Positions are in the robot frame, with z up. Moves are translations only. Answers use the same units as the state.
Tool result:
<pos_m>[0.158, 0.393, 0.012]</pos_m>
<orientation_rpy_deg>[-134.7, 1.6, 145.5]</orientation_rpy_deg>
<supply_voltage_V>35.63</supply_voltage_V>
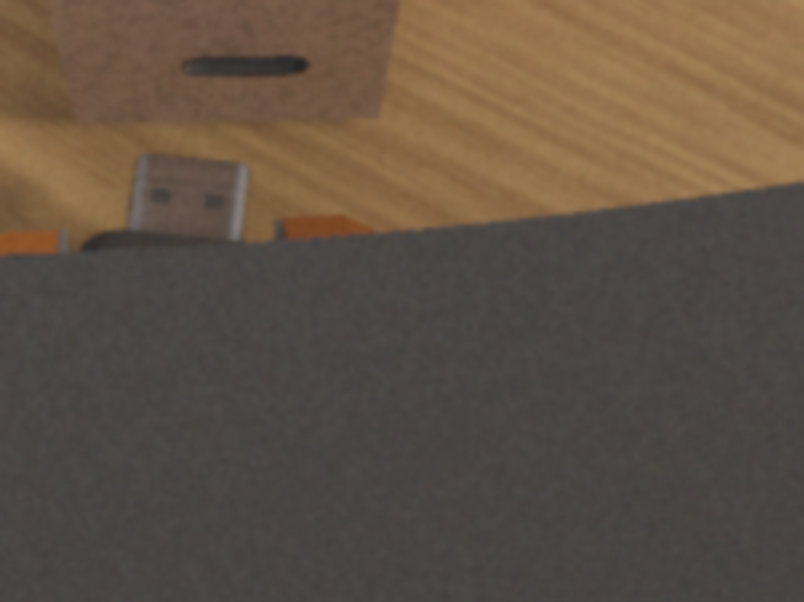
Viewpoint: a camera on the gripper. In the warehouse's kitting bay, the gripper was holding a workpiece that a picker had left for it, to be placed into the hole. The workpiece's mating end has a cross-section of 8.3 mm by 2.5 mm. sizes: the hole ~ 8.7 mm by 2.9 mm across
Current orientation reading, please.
[-134.7, 1.6, 145.5]
